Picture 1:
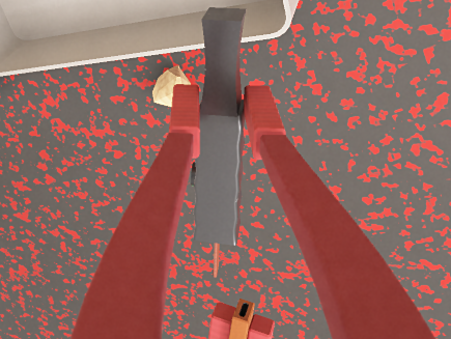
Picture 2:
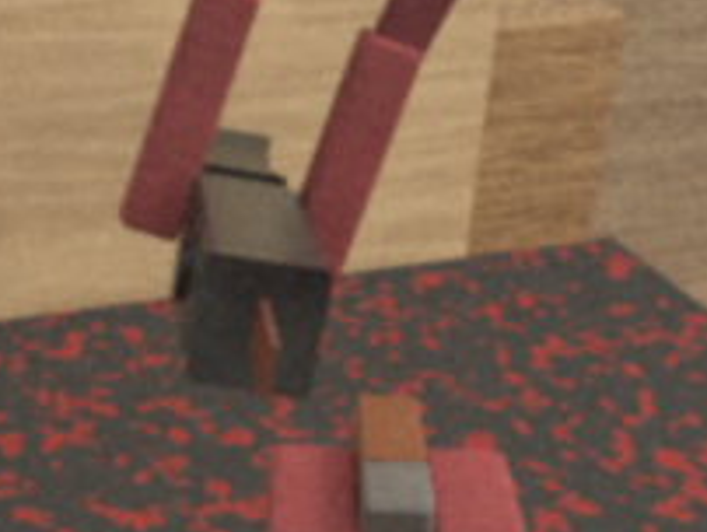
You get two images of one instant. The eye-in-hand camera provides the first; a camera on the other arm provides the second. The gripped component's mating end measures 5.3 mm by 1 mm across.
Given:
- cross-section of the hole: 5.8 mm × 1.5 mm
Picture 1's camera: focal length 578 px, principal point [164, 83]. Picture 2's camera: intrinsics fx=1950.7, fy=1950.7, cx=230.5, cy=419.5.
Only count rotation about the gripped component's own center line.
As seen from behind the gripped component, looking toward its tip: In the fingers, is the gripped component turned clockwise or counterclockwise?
clockwise
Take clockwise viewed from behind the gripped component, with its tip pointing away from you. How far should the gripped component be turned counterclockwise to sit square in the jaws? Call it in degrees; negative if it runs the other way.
9
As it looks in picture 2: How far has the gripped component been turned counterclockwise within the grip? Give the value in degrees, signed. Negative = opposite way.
9
